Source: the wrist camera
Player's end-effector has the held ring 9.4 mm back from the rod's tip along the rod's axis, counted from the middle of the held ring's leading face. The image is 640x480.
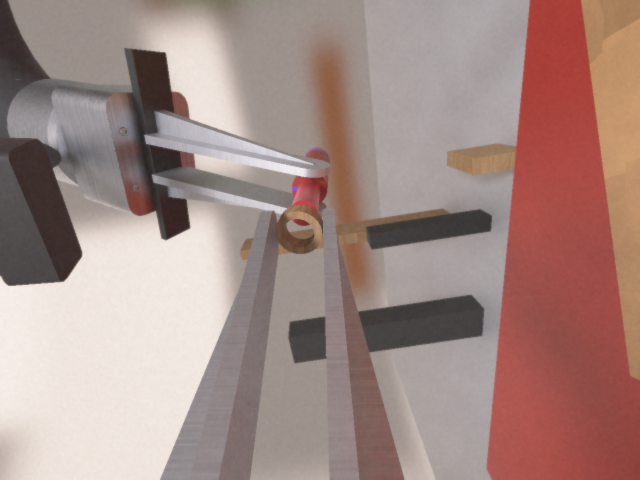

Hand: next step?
Tilt the held ring's tail end 3° right and 2° toward the camera, pivoting on its leading end. Move the held ring 1.7 mm toward the camera. Then push it straight on.
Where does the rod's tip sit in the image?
(303, 213)
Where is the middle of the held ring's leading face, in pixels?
(301, 225)
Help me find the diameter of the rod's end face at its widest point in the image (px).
27 px
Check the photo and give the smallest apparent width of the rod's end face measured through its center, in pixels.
25 px
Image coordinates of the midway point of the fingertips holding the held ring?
(299, 221)
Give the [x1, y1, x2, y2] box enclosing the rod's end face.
[289, 200, 317, 226]
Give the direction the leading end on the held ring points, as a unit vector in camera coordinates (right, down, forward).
[0.10, -0.47, 0.88]
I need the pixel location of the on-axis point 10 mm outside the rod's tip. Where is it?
(301, 222)
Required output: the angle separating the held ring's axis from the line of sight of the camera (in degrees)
27°
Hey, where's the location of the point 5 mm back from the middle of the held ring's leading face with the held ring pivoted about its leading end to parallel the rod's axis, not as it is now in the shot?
(300, 230)
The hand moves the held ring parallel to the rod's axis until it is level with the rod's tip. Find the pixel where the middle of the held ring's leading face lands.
(303, 217)
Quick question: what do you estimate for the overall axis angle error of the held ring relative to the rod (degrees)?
4°
